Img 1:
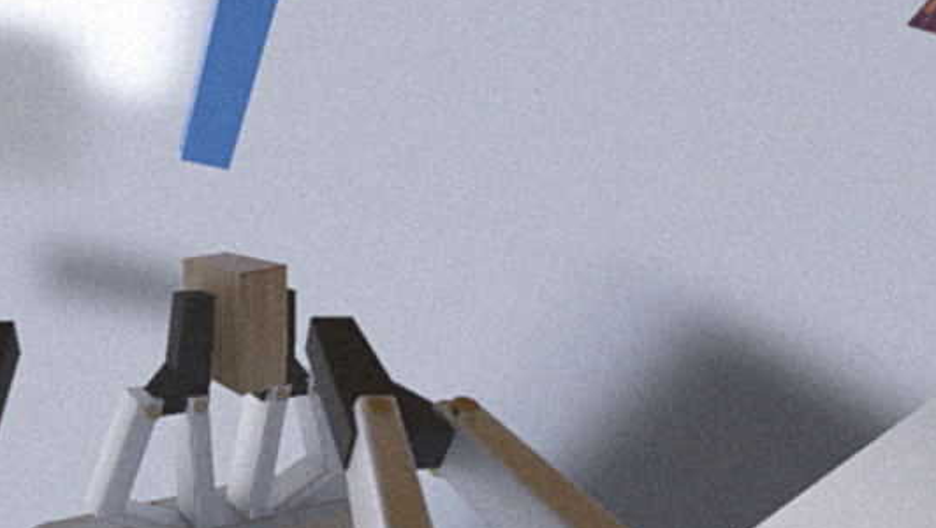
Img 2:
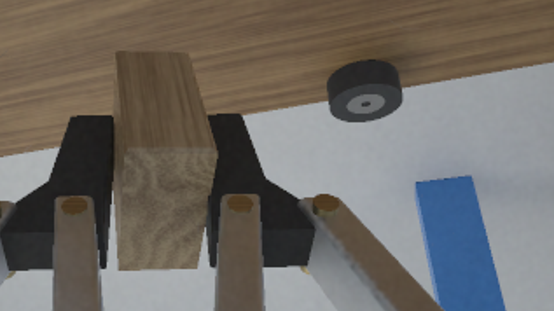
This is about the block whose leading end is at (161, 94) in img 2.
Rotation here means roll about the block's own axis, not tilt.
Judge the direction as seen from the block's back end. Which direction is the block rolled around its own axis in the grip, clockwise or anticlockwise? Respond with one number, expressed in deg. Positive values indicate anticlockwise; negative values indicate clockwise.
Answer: -5

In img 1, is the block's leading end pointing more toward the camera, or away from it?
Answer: toward

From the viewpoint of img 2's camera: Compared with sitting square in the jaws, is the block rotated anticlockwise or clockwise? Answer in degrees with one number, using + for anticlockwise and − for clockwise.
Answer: 5

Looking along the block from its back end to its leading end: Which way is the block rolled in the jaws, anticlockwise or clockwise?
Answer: clockwise

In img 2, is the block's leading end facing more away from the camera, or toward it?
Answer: toward
